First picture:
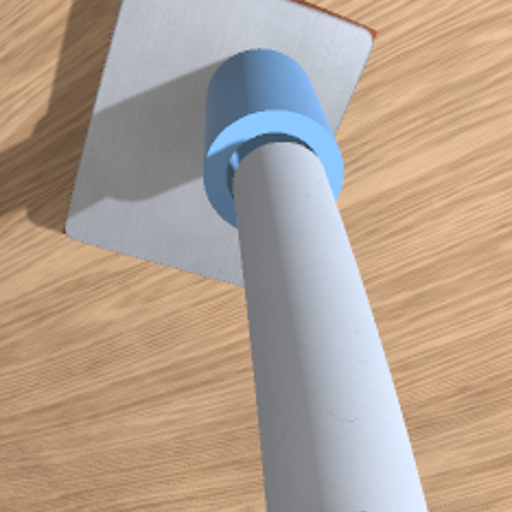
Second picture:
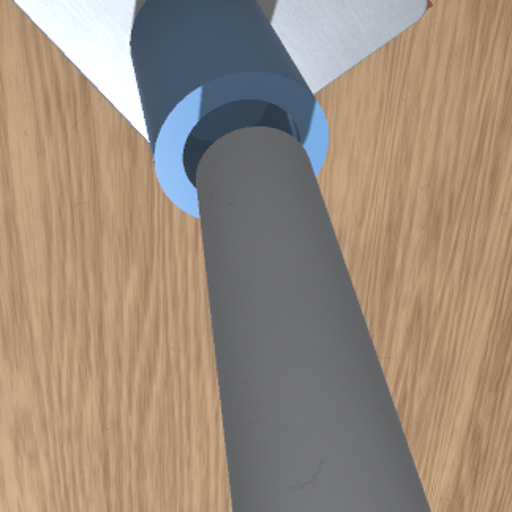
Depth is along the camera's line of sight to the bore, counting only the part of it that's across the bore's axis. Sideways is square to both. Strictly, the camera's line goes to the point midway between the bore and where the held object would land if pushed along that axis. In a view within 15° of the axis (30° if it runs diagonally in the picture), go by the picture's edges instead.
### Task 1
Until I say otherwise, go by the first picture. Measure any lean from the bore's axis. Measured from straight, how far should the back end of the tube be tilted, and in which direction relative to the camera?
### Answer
5.3°, toward the camera

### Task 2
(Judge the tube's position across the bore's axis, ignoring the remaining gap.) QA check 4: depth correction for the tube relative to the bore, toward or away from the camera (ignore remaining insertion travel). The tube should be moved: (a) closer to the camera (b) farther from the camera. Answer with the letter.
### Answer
b

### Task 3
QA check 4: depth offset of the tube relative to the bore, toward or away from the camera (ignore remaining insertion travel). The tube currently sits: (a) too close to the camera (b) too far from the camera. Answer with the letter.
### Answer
a

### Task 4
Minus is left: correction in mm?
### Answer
-1.1 mm

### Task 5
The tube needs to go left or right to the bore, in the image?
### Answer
Left
